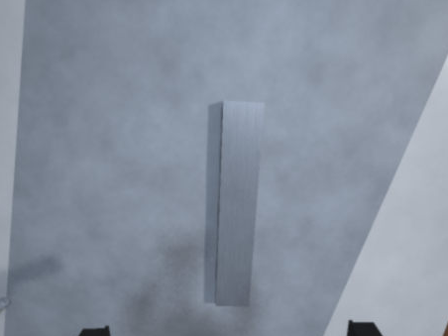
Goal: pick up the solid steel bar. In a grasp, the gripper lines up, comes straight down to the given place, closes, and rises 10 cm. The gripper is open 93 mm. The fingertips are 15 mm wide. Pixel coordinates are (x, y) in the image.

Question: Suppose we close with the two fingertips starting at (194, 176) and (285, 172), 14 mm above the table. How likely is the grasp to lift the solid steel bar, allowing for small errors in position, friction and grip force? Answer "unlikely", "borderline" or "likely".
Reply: borderline
